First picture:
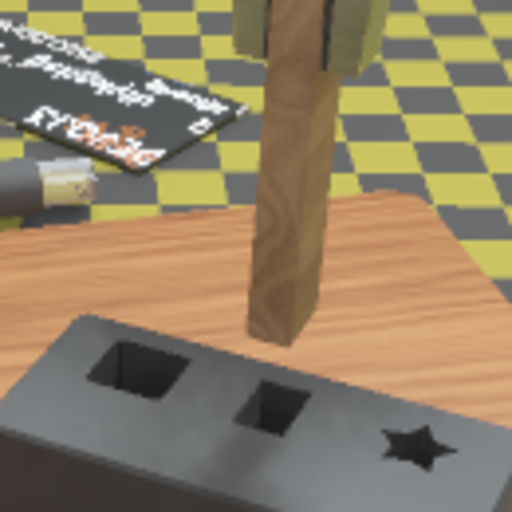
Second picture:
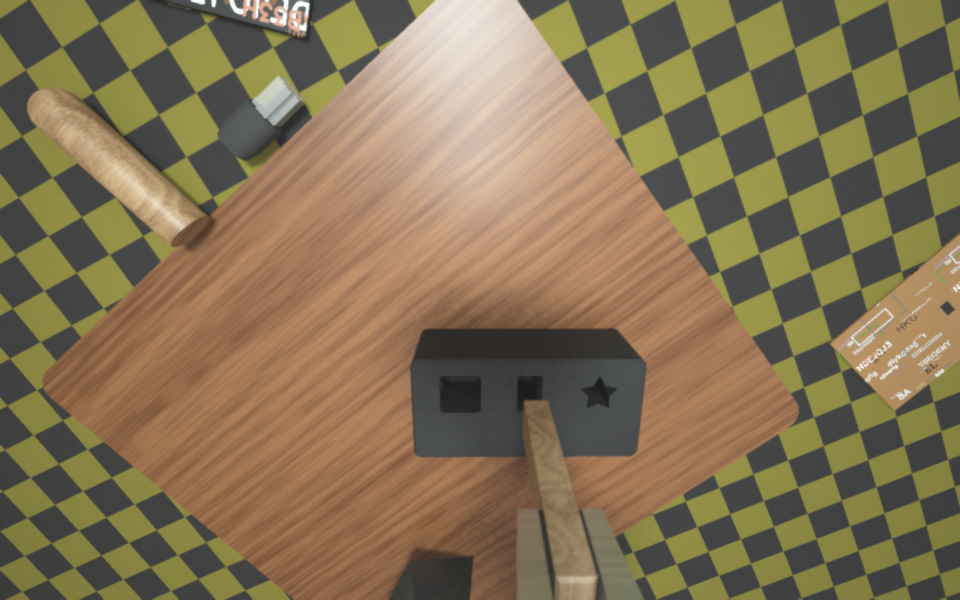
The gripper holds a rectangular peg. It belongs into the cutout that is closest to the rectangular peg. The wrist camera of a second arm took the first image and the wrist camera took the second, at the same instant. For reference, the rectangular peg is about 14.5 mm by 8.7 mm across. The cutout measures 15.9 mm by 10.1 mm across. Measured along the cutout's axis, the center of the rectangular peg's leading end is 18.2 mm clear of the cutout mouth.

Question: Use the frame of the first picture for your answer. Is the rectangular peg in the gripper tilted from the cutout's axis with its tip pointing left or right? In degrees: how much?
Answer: right, 0.6°

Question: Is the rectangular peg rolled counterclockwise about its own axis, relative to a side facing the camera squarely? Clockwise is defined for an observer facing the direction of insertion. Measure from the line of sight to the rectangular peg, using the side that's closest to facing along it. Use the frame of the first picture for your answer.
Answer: no

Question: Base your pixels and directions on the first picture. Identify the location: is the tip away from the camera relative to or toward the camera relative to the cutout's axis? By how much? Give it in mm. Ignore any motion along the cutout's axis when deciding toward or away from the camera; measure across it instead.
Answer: away, 0.4 mm

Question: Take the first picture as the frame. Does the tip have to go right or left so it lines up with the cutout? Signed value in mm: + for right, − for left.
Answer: 0.0

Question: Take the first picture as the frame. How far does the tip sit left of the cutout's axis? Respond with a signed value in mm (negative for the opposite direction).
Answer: 0.0

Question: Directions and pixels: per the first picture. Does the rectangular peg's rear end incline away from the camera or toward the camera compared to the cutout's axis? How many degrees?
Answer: toward, 0.6°
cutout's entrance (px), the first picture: x=272, y=407
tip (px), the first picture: x=281, y=326
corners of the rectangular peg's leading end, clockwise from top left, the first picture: x=276, y=305, x=310, y=313, x=286, y=347, x=251, y=338
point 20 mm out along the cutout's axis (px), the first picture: x=282, y=318
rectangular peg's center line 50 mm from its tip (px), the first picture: x=304, y=75
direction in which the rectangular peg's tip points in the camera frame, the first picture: [0.01, 0.79, 0.62]
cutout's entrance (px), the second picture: x=529, y=394
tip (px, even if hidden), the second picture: x=534, y=416
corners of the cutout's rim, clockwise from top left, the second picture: x=517, y=376, x=542, y=376, x=541, y=411, x=516, y=411
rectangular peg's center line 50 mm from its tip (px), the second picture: x=556, y=517
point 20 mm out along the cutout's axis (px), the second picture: x=535, y=420
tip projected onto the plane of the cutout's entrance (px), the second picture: x=529, y=393
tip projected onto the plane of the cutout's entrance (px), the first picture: x=273, y=405
